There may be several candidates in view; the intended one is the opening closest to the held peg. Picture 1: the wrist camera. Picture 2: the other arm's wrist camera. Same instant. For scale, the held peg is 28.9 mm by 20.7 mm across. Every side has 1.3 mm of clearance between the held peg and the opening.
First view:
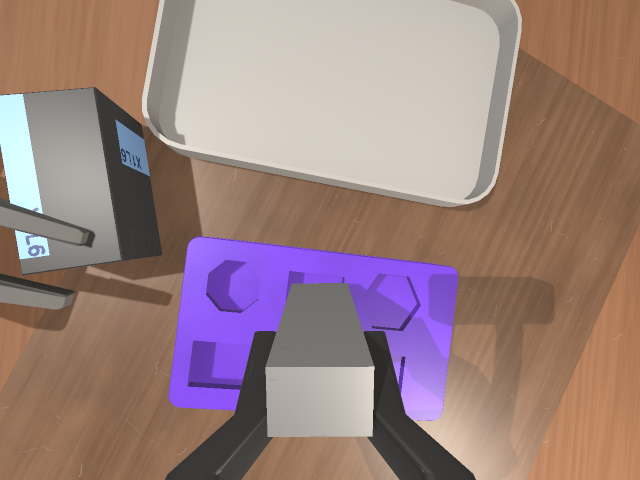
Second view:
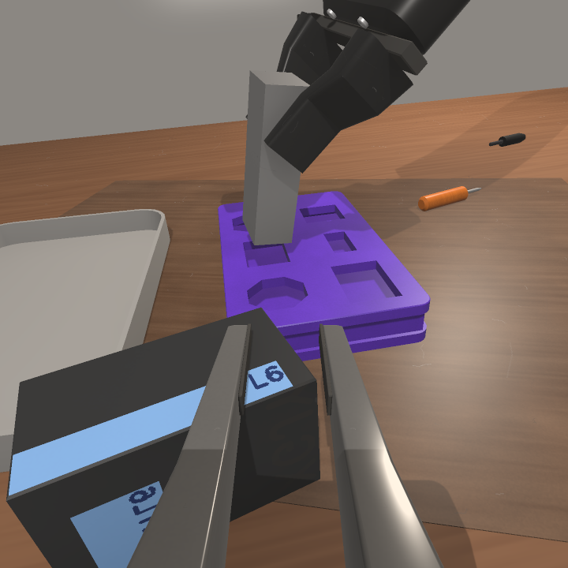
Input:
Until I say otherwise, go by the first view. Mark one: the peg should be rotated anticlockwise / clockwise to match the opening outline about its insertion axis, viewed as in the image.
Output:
clockwise
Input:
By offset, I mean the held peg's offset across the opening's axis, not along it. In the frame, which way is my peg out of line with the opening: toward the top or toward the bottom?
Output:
bottom
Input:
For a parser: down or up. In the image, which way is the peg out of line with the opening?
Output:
down
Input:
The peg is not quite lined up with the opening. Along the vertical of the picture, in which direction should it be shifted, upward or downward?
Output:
Upward
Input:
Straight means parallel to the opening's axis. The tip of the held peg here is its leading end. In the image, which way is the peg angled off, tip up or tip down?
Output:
Tip up
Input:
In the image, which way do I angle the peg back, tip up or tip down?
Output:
Tip down
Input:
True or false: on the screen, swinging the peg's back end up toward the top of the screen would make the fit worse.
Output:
False
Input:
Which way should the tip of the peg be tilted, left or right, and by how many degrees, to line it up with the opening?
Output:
Left, 7 degrees
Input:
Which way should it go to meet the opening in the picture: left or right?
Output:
Left
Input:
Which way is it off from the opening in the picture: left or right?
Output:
Right
